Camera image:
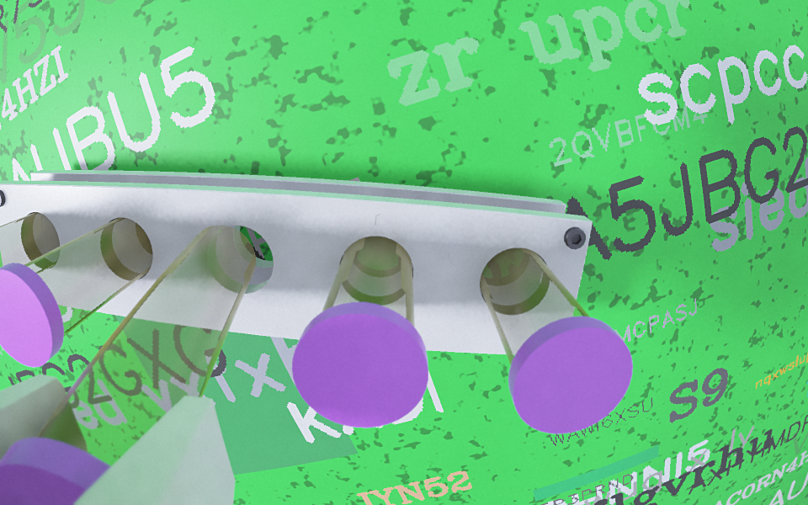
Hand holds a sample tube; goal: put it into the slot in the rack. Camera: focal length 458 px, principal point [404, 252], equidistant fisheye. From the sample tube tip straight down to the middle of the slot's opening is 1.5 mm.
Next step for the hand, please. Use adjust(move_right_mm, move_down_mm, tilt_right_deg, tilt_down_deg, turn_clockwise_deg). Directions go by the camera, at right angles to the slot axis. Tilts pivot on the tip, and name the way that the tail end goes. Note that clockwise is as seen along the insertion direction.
adjust(4.9, 1.4, -7, -2, 0)

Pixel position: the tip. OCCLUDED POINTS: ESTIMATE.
[222, 257]

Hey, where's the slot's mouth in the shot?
[239, 260]

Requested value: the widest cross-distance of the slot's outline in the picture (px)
72

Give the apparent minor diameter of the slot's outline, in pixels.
63

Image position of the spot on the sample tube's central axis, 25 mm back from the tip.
[200, 292]

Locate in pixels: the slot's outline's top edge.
[235, 225]

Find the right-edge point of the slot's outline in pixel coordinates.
[273, 260]

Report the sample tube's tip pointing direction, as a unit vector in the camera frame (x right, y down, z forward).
[-0.13, -0.35, 0.93]

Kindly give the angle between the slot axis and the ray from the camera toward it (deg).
28

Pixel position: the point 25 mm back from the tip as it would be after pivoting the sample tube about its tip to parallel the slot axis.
[189, 288]

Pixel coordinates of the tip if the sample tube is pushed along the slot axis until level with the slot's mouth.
[224, 256]

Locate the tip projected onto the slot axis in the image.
[237, 261]
